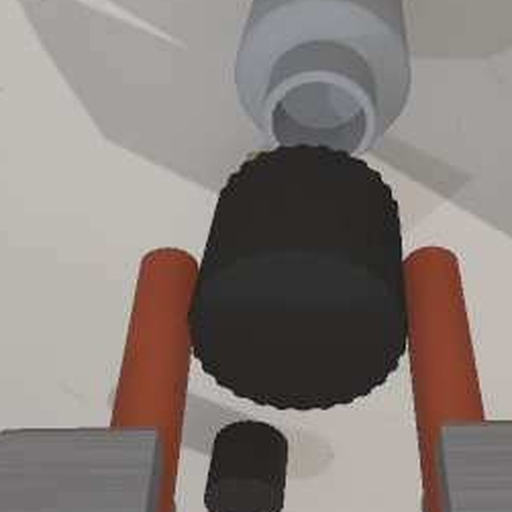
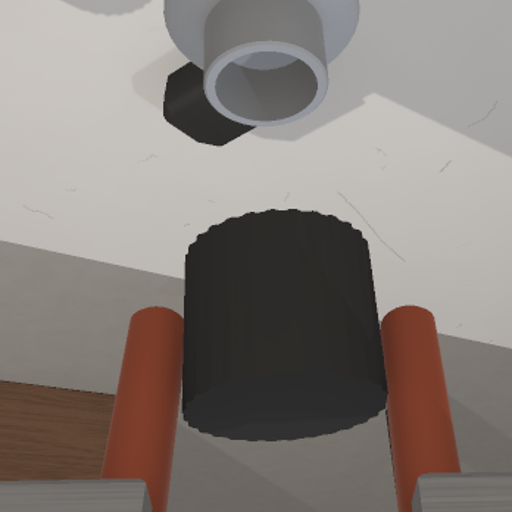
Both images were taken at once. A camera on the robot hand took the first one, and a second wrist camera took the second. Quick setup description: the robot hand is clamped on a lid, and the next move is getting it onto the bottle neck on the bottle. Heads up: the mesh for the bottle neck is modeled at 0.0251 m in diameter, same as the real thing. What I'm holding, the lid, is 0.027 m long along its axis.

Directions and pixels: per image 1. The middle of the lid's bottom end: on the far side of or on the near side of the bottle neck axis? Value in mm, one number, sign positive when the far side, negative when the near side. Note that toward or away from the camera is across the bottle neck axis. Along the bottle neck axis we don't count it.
-2.7

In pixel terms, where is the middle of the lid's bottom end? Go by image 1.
(307, 222)

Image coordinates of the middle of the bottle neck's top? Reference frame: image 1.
(319, 123)

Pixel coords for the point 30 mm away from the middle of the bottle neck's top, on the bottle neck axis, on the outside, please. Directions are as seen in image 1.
(312, 207)

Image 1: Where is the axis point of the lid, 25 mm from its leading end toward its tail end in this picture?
(298, 326)

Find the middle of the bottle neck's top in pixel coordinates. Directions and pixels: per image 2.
(266, 88)

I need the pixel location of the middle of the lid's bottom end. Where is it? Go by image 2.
(278, 258)

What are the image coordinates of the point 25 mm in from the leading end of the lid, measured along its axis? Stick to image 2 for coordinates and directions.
(286, 398)

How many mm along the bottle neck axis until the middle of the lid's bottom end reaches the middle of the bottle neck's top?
37.9 mm

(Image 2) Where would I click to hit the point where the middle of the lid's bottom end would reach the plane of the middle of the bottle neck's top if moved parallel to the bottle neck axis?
(269, 97)

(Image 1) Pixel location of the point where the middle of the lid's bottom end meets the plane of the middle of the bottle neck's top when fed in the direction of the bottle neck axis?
(317, 112)

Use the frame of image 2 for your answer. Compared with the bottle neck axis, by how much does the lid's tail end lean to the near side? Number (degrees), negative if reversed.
-1
